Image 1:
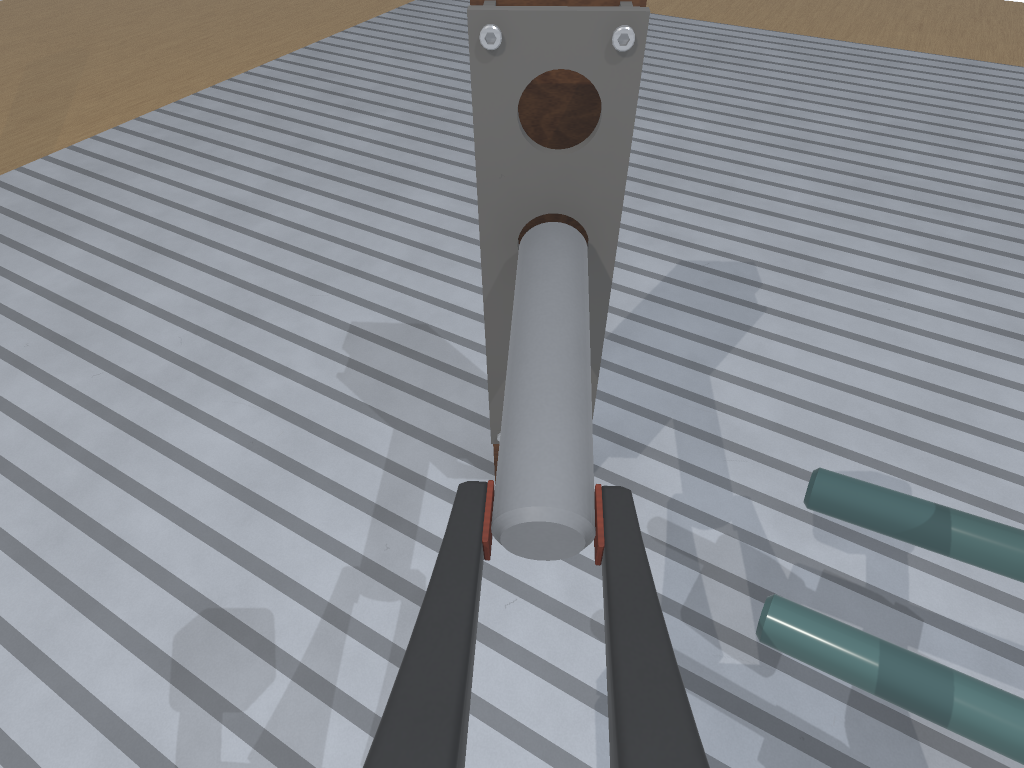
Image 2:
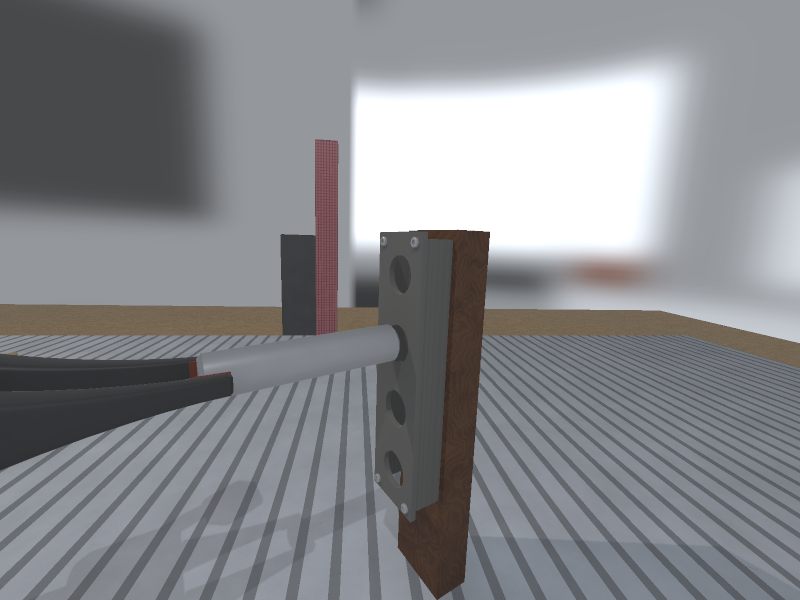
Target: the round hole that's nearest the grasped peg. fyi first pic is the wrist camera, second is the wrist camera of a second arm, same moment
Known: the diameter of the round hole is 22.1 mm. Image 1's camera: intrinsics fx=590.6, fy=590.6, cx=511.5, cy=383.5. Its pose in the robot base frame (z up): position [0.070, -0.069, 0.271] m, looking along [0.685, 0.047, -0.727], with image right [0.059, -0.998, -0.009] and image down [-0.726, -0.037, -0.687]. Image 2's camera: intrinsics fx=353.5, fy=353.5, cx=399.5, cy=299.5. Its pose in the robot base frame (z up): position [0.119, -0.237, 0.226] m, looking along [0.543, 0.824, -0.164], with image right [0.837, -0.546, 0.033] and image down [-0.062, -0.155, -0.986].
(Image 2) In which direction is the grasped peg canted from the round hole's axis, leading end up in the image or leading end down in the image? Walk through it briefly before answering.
Leading end at (392, 341)
50 mm back along its center line: (306, 358)
If it were straight, that would be at (306, 354)
The difference has a component of 3.2 px down in the image
At about 2.03 px/mm, that's 3.2 / 2.03 = 1.6 mm
Its rear end leans asin(1.6 / 50) = 2° that way, so its leading end points up in the image
Answer: up

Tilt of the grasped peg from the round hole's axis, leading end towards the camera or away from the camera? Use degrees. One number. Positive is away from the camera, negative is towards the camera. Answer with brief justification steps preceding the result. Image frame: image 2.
Leading end at (392, 341)
50 mm back along its center line: (306, 358)
If it were straight, that would be at (306, 354)
The difference has a component of 0.6 px away from the camera
At about 0.62 px/mm, that's 0.6 / 0.62 = 1.0 mm
Its rear end leans asin(1.0 / 50) = 1° that way, so its leading end points towards the camera
Answer: -1
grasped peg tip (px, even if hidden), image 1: (553, 247)
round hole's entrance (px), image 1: (553, 245)
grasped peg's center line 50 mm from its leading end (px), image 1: (548, 367)
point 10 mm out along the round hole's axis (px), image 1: (552, 264)
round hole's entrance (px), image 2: (397, 343)
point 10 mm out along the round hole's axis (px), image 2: (382, 345)
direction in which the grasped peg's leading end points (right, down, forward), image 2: [0.84, -0.10, 0.53]
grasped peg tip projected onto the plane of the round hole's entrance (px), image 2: (397, 341)
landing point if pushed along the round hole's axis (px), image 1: (553, 241)

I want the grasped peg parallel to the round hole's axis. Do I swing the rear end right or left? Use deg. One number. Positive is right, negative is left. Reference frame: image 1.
1

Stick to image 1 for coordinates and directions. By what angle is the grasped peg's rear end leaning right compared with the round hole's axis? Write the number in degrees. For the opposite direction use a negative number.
-1
